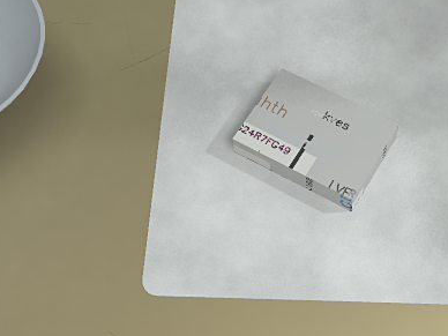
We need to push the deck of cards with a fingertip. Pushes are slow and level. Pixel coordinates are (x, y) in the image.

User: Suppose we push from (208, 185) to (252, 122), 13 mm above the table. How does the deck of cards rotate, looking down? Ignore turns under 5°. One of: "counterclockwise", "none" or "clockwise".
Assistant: clockwise
